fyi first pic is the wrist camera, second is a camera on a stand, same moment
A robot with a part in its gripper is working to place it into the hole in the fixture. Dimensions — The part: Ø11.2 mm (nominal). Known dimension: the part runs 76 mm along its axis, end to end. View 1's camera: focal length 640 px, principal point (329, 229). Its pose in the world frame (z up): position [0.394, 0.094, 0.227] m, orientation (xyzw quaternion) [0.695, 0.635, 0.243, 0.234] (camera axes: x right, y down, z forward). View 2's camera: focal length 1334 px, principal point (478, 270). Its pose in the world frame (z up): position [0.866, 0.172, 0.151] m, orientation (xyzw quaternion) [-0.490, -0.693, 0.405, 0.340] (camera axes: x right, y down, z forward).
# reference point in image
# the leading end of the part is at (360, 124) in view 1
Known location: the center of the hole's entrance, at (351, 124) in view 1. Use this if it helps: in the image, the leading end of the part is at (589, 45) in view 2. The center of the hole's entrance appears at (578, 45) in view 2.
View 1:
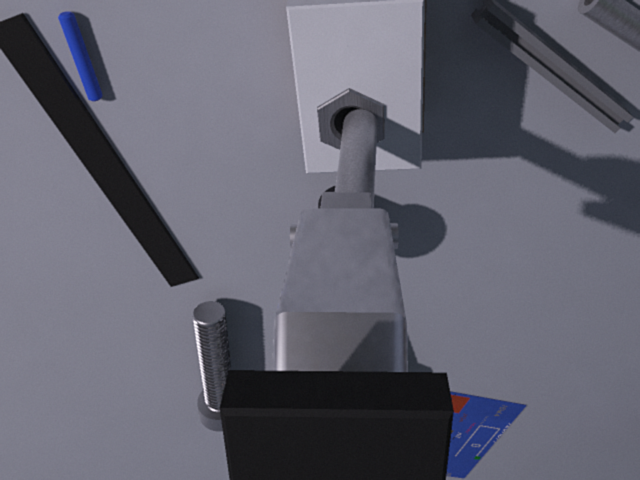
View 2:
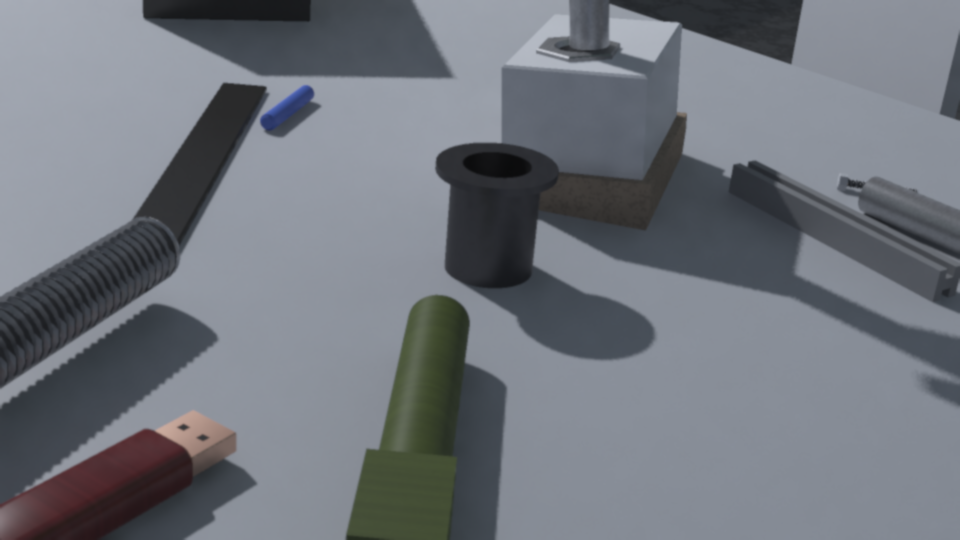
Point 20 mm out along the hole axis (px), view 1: (350, 158)
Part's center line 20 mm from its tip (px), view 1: (357, 157)
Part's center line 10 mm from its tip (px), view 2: (589, 10)
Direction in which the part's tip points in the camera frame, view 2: [0.04, 0.91, 0.41]
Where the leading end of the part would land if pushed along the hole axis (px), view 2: (589, 46)
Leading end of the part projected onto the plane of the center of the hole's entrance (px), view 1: (360, 124)

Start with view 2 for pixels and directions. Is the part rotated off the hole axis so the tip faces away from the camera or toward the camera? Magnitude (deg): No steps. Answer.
1° toward

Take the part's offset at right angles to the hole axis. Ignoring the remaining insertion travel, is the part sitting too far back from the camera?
No.
